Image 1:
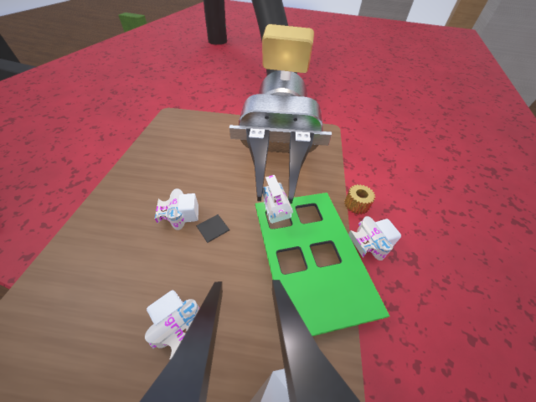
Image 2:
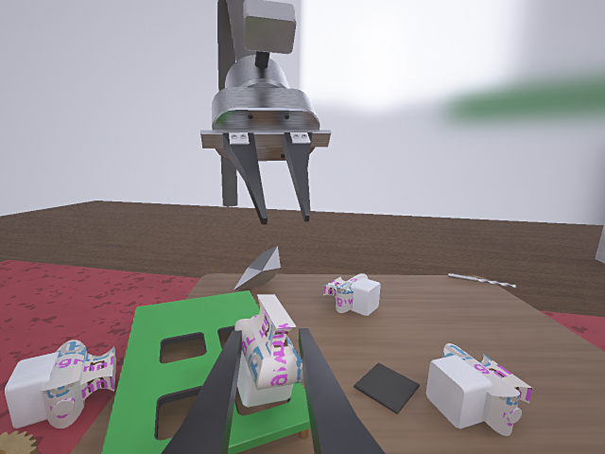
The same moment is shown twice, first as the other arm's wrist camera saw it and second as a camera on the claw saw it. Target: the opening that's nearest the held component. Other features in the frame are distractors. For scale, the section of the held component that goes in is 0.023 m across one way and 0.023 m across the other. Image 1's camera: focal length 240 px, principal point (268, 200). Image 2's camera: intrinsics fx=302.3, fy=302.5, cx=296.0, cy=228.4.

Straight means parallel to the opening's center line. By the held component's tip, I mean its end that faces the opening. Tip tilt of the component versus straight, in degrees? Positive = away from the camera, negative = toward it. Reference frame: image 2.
+2°

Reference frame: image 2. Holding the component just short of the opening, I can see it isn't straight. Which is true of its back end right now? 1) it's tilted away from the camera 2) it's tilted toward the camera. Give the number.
2

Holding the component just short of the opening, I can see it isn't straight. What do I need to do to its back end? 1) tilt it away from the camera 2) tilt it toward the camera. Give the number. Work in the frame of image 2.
1

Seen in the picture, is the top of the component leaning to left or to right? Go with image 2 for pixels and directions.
right

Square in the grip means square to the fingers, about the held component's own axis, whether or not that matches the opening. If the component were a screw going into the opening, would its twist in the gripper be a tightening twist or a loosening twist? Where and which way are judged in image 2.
It would be a loosening twist of 19 degrees.

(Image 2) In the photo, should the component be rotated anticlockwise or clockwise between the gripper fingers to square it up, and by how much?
It should be rotated 19° clockwise between the fingers.

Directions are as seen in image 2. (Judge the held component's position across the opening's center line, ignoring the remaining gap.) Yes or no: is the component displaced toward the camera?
Yes
